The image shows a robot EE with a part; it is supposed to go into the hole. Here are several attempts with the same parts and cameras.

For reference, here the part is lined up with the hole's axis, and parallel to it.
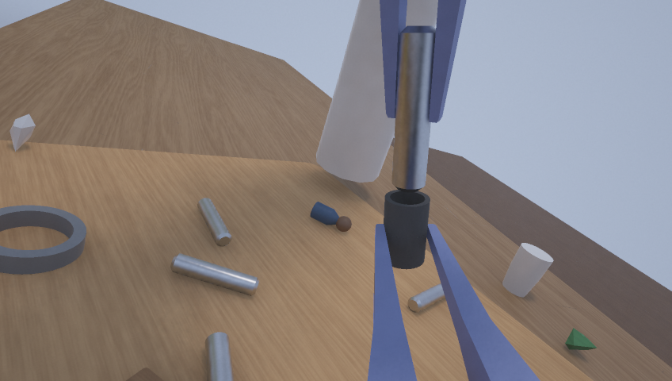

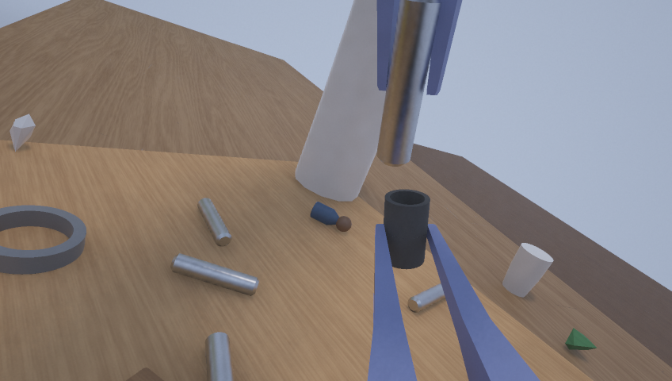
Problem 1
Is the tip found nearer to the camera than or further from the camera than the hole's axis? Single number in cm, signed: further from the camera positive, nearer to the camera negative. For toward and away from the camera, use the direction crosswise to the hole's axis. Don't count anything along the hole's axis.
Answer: 0.06
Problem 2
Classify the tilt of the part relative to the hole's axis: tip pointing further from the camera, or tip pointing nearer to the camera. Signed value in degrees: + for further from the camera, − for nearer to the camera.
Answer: 9
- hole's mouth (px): [407, 197]
